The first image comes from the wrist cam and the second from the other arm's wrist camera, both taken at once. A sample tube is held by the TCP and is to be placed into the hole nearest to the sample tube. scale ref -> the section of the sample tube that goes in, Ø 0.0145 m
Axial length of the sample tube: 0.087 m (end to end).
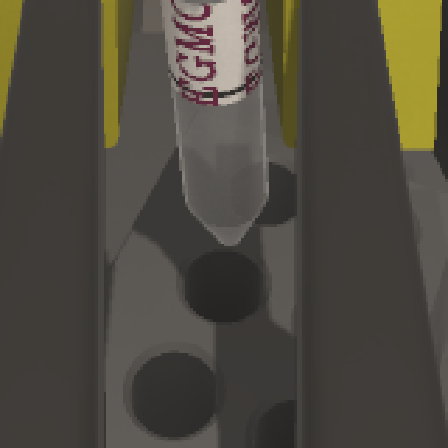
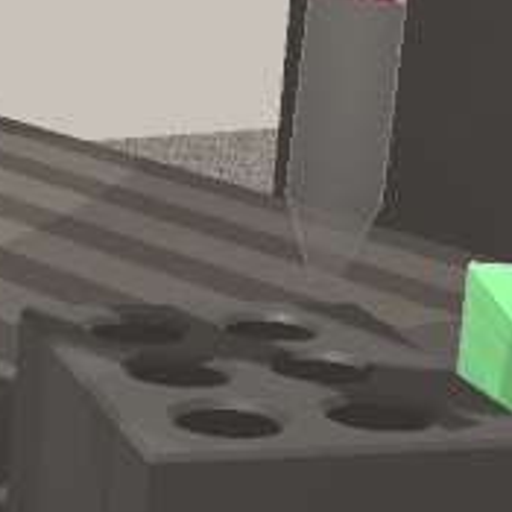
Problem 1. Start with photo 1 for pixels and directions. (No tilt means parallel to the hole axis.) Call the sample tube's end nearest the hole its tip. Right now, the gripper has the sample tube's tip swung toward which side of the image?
Right

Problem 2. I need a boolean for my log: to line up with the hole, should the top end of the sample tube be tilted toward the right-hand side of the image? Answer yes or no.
yes

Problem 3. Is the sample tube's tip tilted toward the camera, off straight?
No.

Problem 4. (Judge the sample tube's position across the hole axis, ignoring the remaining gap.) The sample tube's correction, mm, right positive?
-1.0 mm

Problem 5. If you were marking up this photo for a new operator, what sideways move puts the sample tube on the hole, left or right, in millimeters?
Left, 1.0 mm
